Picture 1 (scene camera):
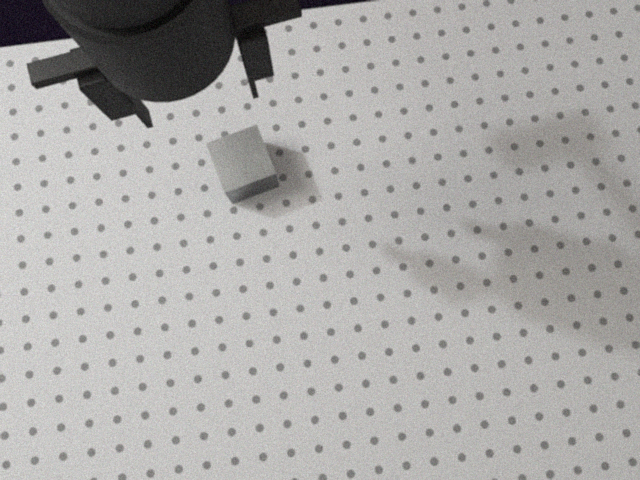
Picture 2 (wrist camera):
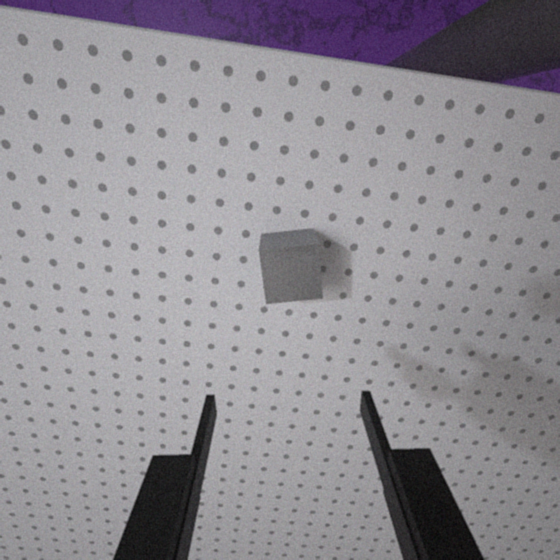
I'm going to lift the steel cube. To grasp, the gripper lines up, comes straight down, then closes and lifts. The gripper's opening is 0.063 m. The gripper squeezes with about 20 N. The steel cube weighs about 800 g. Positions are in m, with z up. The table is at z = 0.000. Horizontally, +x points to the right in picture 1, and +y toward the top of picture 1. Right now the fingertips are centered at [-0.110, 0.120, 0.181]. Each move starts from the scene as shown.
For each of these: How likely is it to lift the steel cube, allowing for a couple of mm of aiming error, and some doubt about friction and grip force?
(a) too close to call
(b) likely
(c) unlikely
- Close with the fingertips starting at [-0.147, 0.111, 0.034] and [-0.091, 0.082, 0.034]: c
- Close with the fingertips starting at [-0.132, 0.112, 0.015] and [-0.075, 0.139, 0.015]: b
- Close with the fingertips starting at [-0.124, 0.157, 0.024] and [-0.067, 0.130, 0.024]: c
